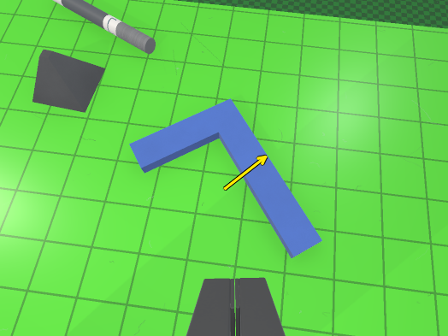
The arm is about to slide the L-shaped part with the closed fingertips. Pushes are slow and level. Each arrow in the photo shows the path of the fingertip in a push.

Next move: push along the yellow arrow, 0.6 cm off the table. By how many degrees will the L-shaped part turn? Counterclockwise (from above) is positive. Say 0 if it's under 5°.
21
